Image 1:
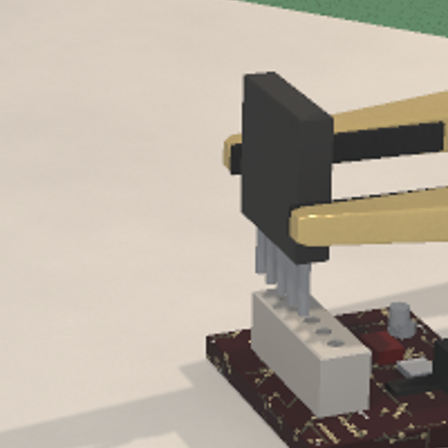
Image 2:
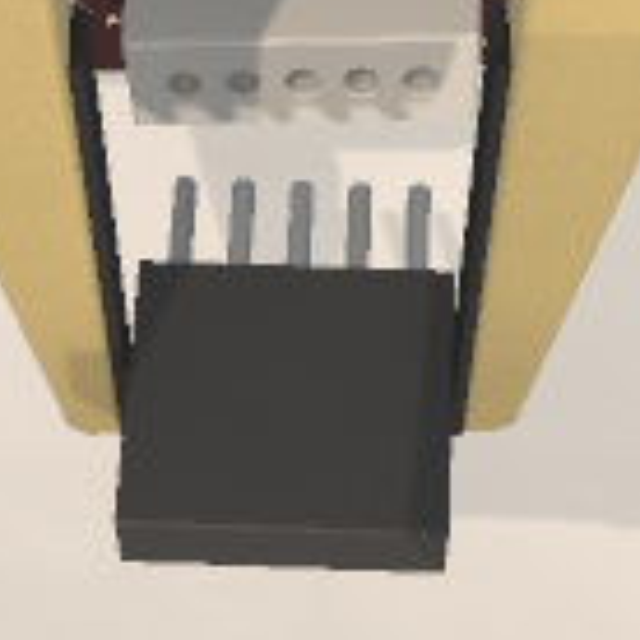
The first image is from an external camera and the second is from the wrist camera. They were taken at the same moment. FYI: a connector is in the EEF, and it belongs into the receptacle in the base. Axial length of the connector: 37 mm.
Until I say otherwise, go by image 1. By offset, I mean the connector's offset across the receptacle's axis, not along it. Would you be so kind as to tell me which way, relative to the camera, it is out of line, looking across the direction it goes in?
Toward the camera
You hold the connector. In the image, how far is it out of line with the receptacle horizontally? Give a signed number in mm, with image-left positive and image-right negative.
+5.3 mm
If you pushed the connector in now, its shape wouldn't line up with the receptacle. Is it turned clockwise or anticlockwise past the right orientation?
It's turned clockwise past it.
